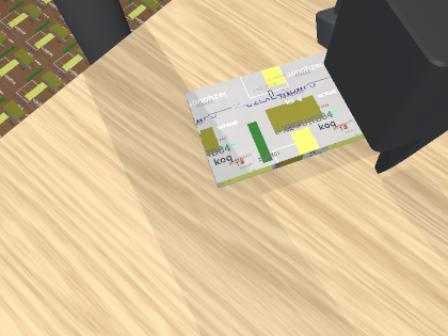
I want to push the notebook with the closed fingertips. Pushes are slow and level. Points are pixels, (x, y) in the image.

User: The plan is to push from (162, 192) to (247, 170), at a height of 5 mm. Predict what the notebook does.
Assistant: It slides, and turns counterclockwise by about 10° (seen from above).
